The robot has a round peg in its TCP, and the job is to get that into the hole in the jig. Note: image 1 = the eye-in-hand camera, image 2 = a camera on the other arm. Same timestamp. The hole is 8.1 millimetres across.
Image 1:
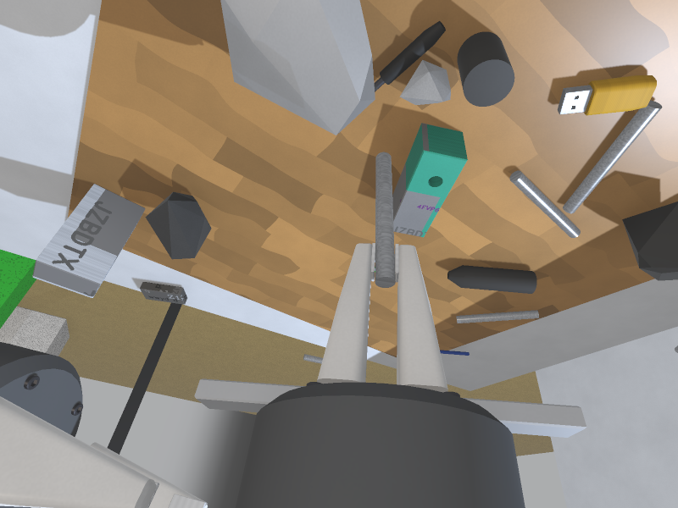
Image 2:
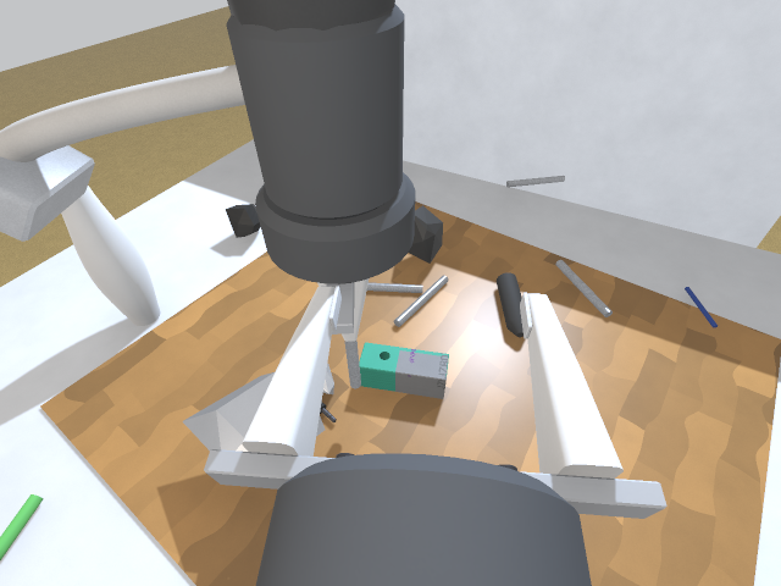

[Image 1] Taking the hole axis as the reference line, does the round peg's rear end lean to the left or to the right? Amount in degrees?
right, 2°

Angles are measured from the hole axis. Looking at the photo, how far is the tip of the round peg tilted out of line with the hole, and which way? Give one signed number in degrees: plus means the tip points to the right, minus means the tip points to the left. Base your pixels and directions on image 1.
-2°

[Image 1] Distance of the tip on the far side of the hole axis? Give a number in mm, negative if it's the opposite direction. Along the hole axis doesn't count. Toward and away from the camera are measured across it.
-24

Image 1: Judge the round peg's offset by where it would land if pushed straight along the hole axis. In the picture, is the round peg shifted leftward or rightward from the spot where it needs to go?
It's shifted leftward.

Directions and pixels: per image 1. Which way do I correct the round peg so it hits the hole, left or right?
right
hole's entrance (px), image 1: (435, 181)
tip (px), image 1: (383, 158)
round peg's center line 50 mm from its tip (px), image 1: (384, 233)
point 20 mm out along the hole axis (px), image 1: (437, 207)
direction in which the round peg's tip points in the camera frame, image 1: [0.05, -0.78, 0.62]
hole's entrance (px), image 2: (384, 355)
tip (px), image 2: (355, 384)
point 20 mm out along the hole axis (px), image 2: (384, 338)
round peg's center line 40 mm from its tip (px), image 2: (351, 346)
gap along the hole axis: 8 mm
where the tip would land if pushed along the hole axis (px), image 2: (356, 390)
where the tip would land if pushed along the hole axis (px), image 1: (383, 149)

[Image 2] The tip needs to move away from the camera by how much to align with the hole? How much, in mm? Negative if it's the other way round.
+29

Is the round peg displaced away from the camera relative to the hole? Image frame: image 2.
No
